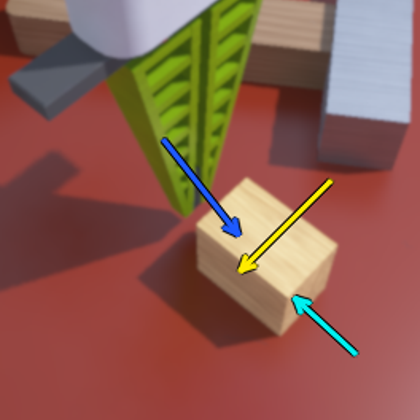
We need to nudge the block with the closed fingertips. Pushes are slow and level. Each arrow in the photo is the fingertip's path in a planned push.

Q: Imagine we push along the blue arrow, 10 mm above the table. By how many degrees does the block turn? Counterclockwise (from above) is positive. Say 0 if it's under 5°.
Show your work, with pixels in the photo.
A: The push goes from (164, 140) to (237, 233).
In the photo, it goes mostly down.
The center of mass is at (263, 257). Projected to the push's height, it's at (262, 265).
The push's line passes through the center of mass.
Pushing down, through the center of mass, slides it with almost no turn.
Answer: 0
